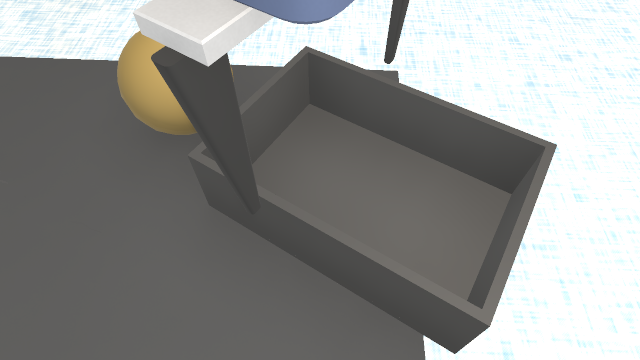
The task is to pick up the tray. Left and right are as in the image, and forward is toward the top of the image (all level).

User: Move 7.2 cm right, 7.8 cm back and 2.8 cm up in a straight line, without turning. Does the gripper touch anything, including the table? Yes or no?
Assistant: No
